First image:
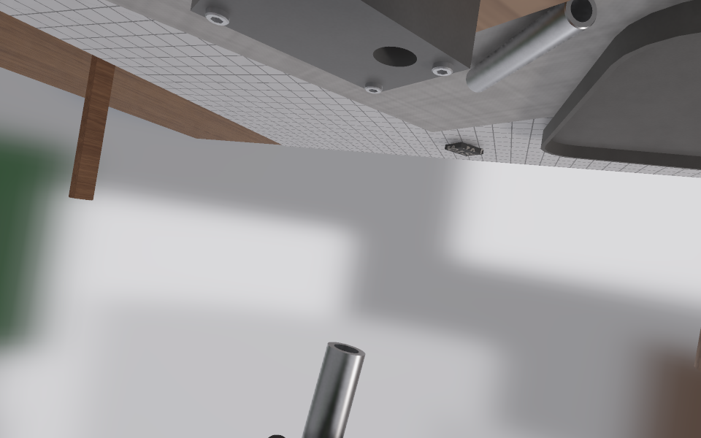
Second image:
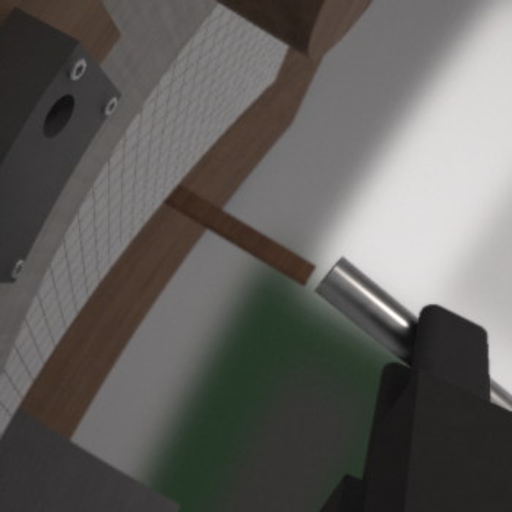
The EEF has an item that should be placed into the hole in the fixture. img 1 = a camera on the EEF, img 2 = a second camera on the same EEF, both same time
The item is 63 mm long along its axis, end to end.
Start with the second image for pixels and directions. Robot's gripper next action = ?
Tilt the item's tail end 8° toward the top of the picture, pivoting on its tip. Move the item 1 mm toward the bottom of the picture and 3 mm nearer to the camera. Then slide it straight in.
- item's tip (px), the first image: (346, 348)
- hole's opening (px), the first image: (394, 57)
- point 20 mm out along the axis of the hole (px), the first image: (384, 125)
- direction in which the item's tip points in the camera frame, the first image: [0.27, -0.96, 0.09]
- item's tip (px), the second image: (328, 273)
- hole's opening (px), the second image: (59, 116)
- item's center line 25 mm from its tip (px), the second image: (402, 333)
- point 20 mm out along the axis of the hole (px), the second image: (114, 149)
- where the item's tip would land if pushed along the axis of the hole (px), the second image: (64, 116)
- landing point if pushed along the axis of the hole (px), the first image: (390, 60)
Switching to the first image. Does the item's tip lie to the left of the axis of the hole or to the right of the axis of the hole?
left
